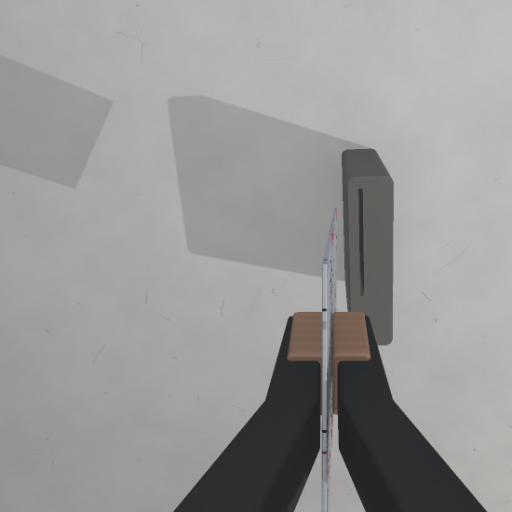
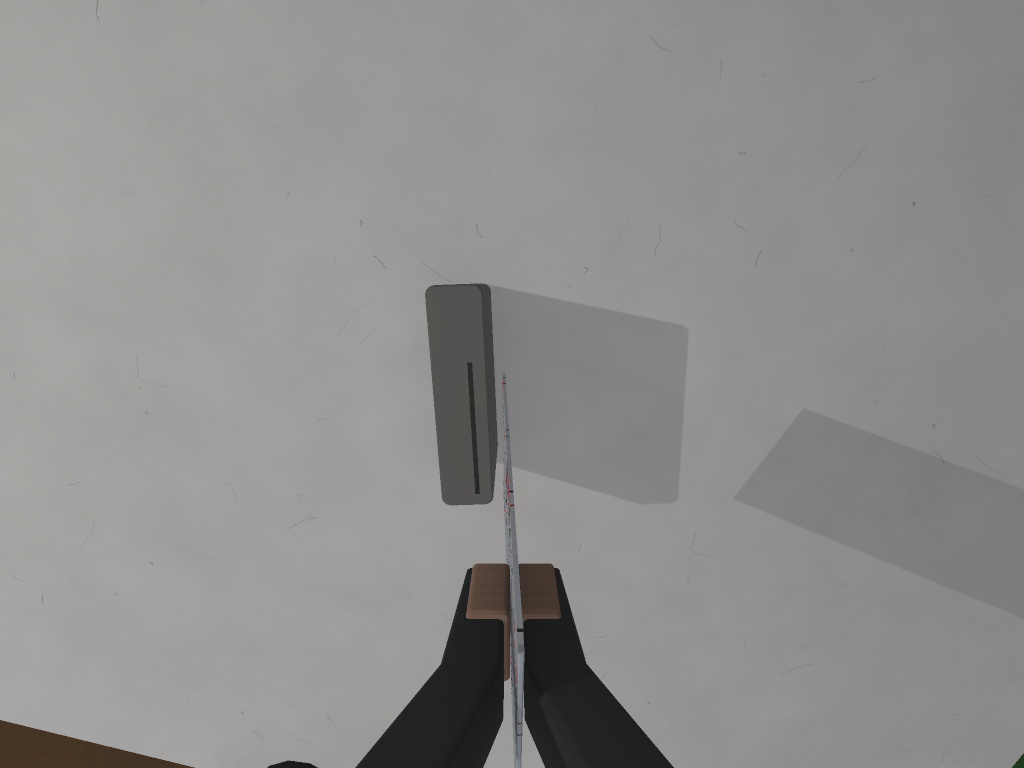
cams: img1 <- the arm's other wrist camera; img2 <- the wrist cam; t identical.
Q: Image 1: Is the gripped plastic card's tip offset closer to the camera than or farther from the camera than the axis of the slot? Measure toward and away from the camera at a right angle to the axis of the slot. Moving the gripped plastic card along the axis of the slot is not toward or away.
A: Farther
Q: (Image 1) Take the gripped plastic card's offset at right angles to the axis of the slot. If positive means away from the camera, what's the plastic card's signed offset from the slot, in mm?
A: +2 mm
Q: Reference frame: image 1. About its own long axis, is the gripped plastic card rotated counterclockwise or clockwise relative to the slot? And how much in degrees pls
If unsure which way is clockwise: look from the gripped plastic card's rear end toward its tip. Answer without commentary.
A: 2° clockwise
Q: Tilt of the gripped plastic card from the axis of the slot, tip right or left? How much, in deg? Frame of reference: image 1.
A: 1° right
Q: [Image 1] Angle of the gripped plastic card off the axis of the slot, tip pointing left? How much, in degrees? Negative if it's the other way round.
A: -1
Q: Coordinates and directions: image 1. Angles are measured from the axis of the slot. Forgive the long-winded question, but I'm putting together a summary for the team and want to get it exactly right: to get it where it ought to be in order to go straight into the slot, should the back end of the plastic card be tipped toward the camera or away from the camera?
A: Away
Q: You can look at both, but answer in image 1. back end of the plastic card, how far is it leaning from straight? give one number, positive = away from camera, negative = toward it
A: -15°
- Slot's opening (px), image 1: [361, 244]
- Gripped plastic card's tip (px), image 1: [335, 271]
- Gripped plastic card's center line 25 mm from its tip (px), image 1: [333, 293]
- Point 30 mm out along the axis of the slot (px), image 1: [368, 281]
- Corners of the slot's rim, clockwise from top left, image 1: [358, 189], [362, 189], [364, 295], [360, 295]
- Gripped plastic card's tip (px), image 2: [504, 441]
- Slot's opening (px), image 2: [473, 430]
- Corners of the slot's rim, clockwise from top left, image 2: [467, 363], [472, 363], [479, 492], [475, 493]
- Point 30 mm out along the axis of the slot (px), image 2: [465, 462]
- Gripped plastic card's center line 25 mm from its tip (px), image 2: [506, 491]
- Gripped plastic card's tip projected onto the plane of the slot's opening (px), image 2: [505, 423]
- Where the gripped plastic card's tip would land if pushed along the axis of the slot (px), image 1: [334, 250]
